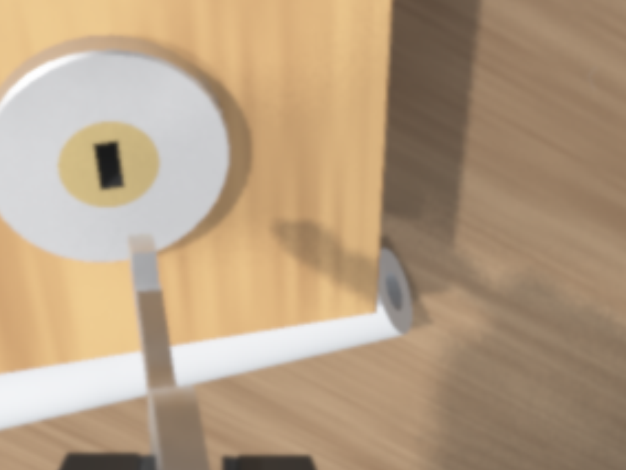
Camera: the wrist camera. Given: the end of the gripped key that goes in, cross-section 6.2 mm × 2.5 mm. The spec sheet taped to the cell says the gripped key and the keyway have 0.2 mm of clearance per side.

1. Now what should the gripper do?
Roll the gripped key 4° counterclockwise, as seen from its rear end. Shift the gripped key 1.8 mm left and 1.5 mm away from the camera. Then guide it straight in.
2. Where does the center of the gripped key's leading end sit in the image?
(139, 241)
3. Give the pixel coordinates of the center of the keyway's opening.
(109, 165)
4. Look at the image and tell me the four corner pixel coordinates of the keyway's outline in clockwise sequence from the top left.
(93, 143), (118, 140), (124, 186), (100, 190)
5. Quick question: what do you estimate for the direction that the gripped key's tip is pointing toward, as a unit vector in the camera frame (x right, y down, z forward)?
[-0.17, -0.65, 0.74]
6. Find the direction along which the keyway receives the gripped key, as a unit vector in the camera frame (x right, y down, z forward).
[-0.19, -0.64, 0.75]
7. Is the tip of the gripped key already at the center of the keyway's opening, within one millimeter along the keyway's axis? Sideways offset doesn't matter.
No
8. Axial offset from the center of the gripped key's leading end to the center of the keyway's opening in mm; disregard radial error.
17.8 mm
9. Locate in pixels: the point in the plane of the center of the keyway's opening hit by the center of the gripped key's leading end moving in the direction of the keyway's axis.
(122, 152)
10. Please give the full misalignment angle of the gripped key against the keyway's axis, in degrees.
2
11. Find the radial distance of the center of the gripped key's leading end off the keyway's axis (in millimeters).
2.4
